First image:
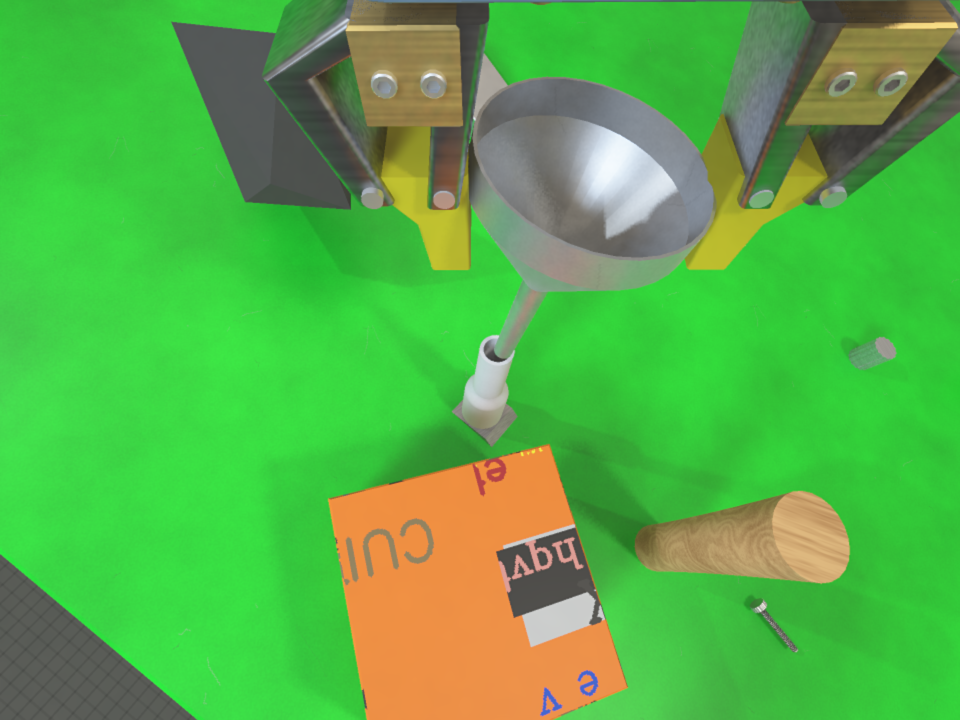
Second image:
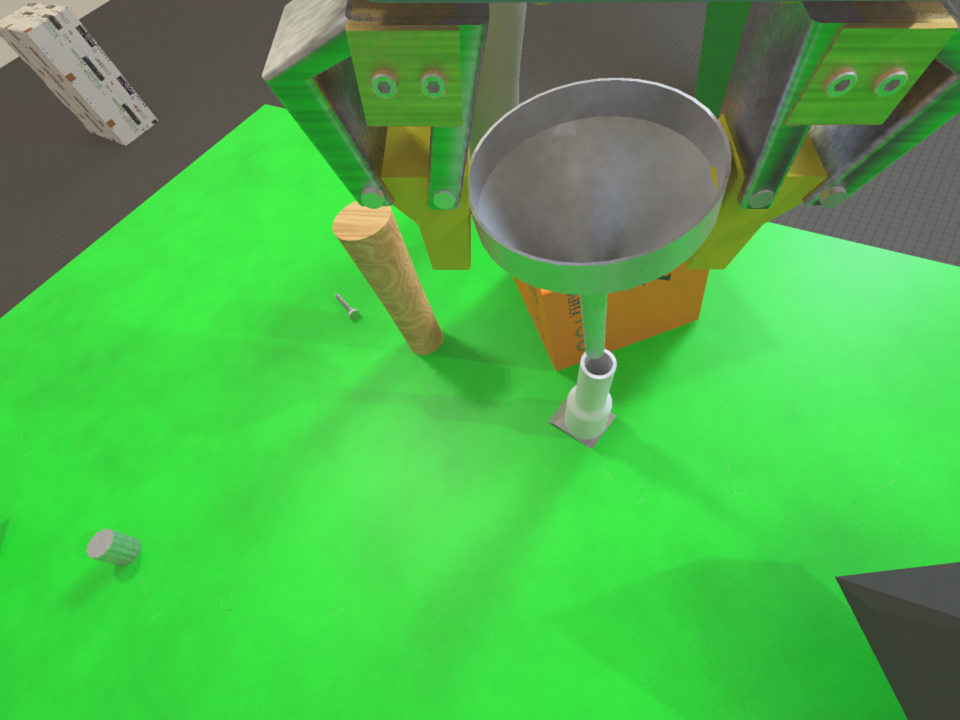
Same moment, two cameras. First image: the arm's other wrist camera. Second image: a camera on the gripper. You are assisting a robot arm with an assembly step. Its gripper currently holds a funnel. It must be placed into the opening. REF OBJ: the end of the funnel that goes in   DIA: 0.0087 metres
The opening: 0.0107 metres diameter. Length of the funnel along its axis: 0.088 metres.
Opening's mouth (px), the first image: x=497, y=350
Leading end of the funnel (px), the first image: x=503, y=350
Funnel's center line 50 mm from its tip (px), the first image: x=545, y=266
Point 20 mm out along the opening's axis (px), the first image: x=504, y=321
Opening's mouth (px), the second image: x=598, y=363
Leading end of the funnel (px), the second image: x=594, y=350
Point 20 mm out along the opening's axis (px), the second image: x=604, y=335
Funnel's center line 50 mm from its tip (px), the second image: x=592, y=267
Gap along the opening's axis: 0.005 m
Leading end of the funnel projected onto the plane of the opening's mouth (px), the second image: x=593, y=356
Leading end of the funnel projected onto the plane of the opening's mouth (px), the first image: x=501, y=356

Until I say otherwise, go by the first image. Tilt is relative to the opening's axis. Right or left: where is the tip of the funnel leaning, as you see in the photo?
left

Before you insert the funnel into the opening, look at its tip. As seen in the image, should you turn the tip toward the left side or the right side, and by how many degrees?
The right side, 6.0 degrees

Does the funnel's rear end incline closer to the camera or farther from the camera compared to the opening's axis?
Farther

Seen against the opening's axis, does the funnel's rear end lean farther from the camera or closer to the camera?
Farther

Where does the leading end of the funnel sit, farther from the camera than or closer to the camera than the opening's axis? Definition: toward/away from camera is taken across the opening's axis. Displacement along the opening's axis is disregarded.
Closer

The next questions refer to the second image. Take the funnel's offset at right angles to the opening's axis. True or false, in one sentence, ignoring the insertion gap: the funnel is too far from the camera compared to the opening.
True, it is too far from the camera.
